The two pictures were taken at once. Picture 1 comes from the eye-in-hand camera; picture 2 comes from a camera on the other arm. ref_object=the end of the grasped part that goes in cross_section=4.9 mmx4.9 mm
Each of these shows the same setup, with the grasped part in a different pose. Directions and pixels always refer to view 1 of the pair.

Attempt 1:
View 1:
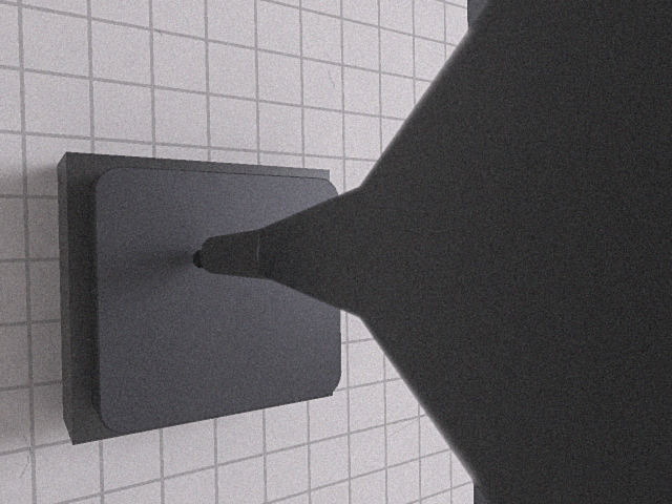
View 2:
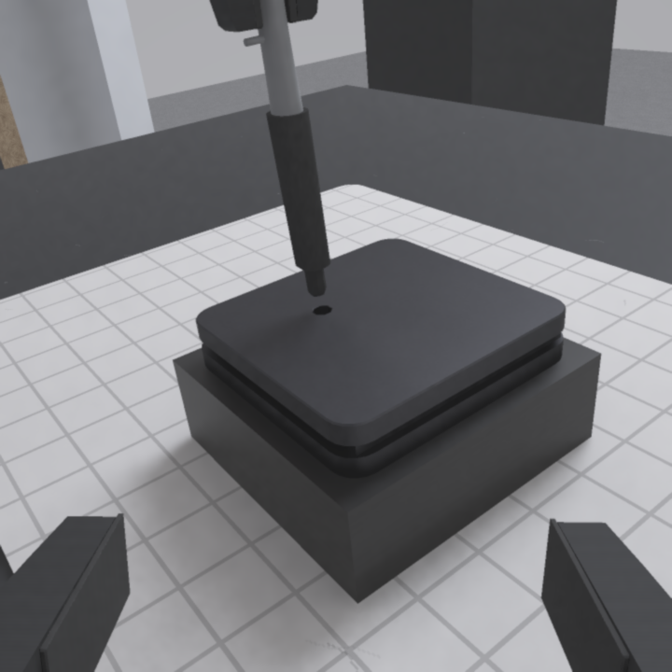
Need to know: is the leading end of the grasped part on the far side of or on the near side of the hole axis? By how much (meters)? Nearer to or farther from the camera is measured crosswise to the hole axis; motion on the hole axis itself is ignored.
Near side, 0.0001 m

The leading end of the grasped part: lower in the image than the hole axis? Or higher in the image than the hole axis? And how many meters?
Higher, 0.0011 m

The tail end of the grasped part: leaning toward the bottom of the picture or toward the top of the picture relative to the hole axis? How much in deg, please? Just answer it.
Up, 1 degree
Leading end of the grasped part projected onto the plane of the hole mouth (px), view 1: x=201, y=255
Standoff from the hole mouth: 0.0048 m

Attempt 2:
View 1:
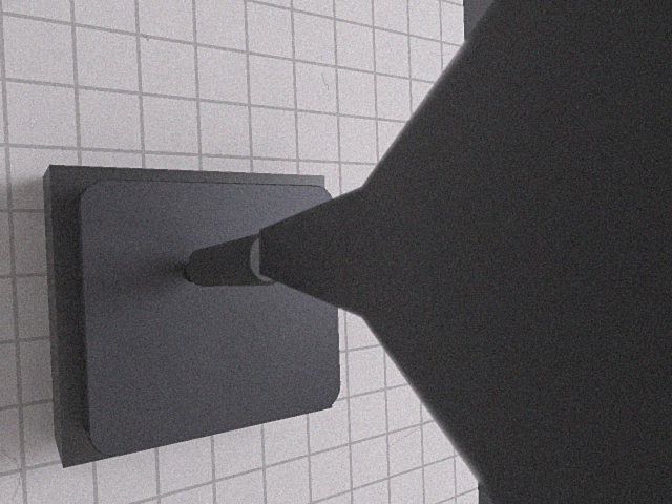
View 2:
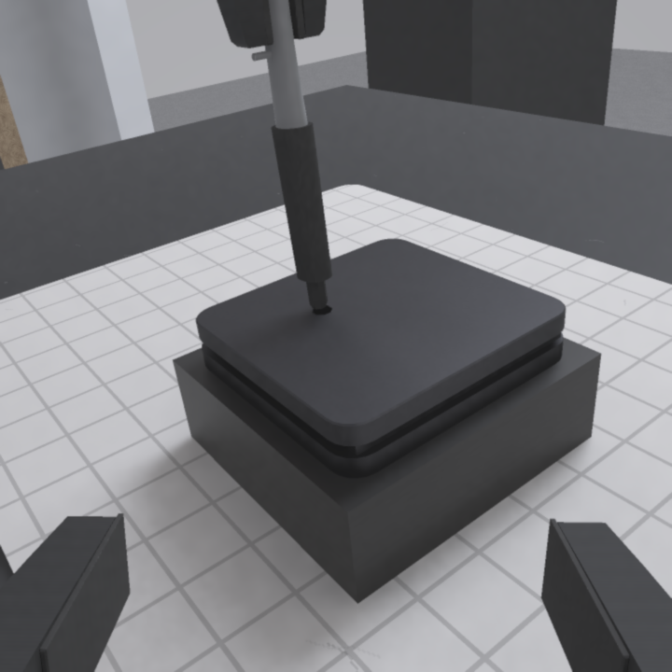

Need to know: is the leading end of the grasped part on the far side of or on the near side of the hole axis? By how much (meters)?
Near side, 0.0002 m

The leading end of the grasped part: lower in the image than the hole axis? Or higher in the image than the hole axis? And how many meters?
Higher, 0.0011 m

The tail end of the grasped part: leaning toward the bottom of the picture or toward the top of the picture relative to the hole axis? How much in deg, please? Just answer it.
Up, 4 degrees
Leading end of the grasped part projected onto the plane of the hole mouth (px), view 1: x=192, y=268
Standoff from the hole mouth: 0.0008 m

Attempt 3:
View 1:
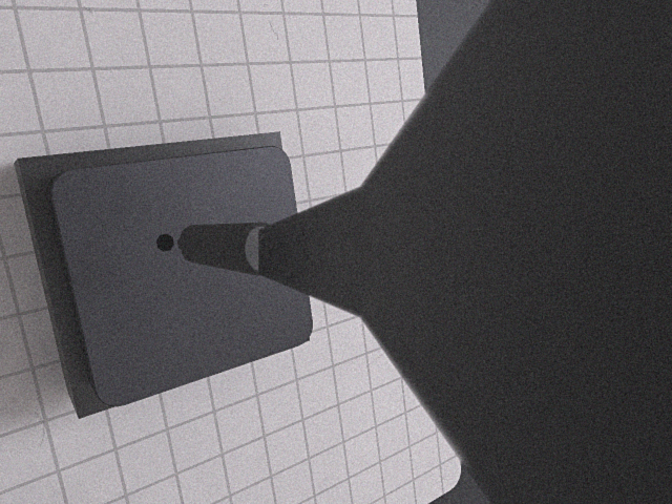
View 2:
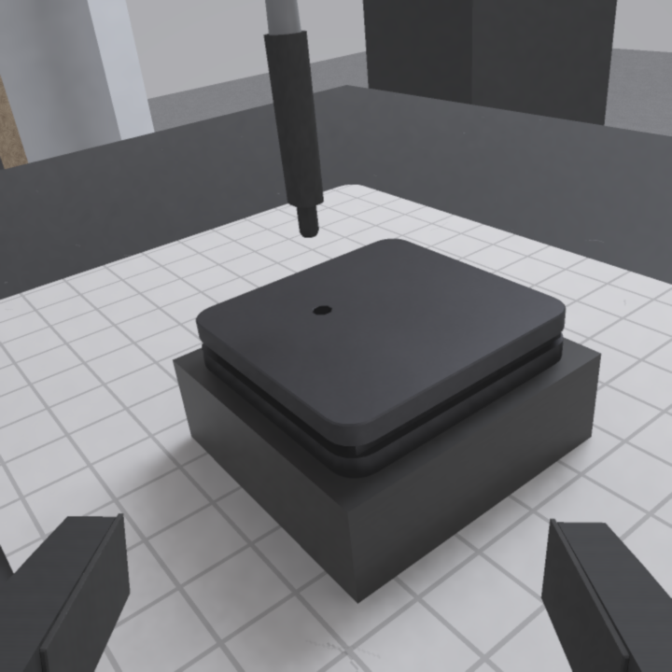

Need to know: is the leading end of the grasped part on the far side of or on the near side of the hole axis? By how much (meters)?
Near side, 0.0008 m

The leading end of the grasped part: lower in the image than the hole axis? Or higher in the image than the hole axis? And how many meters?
Higher, 0.0014 m

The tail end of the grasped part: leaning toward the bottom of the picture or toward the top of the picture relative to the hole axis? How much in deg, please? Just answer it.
Up, 3 degrees
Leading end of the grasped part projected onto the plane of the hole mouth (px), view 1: x=163, y=237
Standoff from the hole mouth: 0.0217 m
